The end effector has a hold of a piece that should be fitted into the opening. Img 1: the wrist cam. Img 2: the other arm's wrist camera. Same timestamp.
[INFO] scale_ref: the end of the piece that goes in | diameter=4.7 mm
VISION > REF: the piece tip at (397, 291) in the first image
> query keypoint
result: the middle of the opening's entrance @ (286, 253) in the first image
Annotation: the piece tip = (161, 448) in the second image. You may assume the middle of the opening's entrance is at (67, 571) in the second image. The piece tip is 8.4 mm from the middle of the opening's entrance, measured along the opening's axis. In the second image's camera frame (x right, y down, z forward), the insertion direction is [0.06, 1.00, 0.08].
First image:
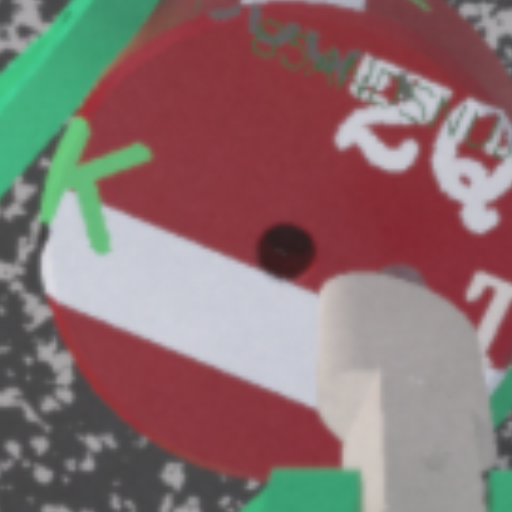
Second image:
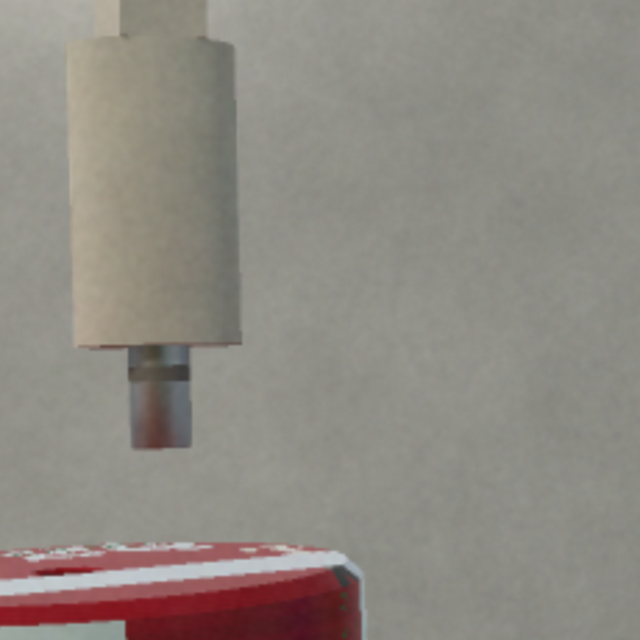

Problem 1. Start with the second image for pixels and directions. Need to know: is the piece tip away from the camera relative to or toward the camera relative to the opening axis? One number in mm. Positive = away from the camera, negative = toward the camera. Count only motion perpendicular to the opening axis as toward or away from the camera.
6

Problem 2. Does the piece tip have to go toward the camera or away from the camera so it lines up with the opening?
toward

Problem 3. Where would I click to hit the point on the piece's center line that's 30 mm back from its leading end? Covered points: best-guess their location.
(150, 48)

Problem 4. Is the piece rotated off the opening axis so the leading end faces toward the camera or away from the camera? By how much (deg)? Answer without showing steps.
toward, 1°

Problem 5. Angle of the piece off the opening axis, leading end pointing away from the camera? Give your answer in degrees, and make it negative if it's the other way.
-1

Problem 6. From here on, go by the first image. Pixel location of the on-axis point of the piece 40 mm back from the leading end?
(410, 479)

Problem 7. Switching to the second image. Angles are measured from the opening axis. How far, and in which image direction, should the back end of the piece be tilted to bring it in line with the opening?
2° to the left

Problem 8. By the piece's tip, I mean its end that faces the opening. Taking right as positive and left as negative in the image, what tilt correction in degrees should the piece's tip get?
2°

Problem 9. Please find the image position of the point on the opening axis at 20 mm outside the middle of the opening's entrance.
(51, 297)

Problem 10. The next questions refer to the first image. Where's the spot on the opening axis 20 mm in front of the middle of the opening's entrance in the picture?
(270, 329)

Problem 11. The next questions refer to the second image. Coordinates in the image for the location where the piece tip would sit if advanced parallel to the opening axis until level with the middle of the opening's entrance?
(167, 557)

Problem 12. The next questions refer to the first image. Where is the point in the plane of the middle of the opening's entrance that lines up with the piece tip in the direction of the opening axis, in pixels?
(399, 261)

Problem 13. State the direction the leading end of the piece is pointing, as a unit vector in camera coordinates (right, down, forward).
[-0.05, -0.27, 0.96]
